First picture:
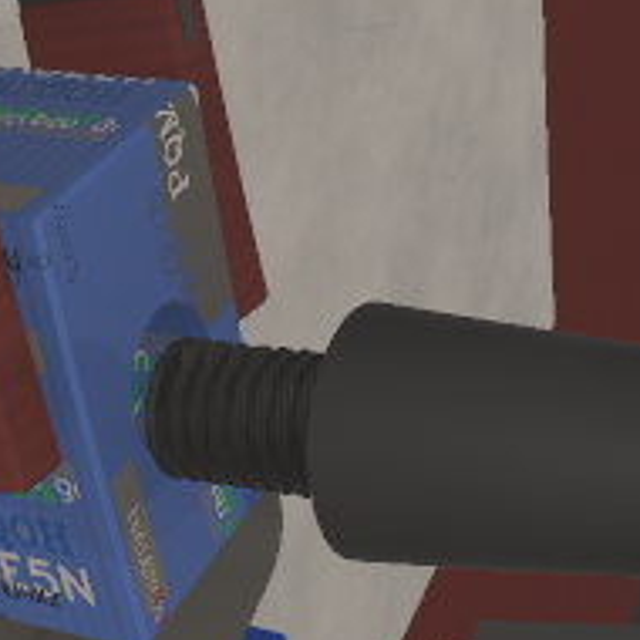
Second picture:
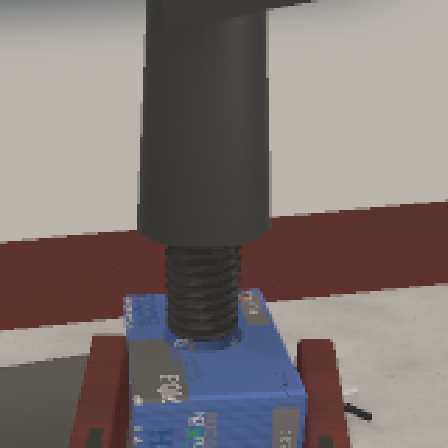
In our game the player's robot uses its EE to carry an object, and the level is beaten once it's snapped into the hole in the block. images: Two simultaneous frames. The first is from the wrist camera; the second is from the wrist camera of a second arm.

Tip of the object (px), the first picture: (179, 406)
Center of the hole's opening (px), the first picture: (172, 379)
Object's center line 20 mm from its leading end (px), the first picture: (340, 428)
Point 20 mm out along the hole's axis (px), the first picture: (335, 402)
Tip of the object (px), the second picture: (202, 326)
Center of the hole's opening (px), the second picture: (202, 334)
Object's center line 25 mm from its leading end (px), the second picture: (203, 215)
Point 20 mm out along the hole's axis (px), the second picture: (202, 244)
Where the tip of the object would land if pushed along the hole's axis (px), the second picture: (202, 327)
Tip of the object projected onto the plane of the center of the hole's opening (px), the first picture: (176, 406)

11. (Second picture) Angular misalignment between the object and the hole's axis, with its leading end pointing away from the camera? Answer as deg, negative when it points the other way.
1

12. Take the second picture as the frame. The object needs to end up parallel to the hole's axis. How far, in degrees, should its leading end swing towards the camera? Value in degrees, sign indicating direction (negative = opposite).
1

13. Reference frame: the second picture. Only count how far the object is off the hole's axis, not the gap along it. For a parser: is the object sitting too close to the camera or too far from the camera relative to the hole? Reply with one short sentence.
It is too far from the camera.

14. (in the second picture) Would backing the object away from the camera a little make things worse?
Yes

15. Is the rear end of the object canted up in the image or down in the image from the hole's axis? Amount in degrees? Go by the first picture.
1 degree up
